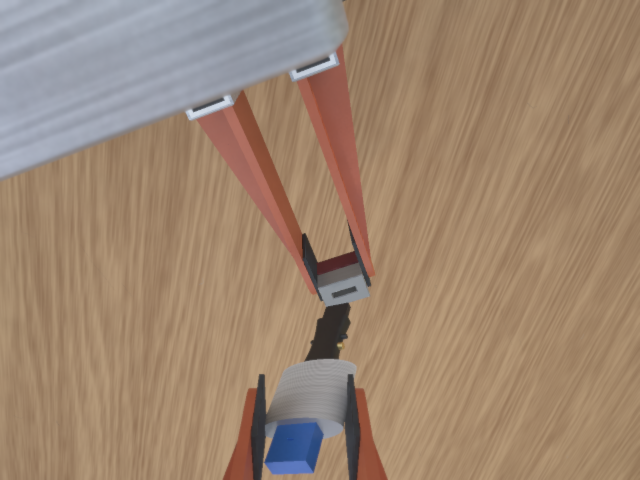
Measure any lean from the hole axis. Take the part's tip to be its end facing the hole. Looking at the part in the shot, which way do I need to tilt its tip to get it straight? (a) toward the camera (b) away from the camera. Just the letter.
b
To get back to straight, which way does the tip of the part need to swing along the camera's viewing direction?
Away from the camera
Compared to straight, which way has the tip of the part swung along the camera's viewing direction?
Toward the camera
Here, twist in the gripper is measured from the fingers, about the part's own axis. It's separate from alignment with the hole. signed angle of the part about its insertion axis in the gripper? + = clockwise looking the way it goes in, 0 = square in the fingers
-26°
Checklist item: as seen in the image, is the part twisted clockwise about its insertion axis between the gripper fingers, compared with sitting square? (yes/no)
No
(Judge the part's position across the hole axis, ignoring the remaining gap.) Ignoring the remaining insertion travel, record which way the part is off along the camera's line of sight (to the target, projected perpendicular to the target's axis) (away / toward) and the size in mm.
Toward, 1.3 mm
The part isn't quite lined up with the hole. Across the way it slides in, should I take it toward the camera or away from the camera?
away
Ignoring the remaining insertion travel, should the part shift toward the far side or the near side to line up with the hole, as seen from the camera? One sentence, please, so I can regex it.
It should shift toward the far side.
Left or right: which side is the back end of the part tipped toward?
Left
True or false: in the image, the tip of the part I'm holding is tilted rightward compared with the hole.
True
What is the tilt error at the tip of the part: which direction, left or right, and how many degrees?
Right, 16°
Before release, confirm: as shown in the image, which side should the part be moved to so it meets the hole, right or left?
Right
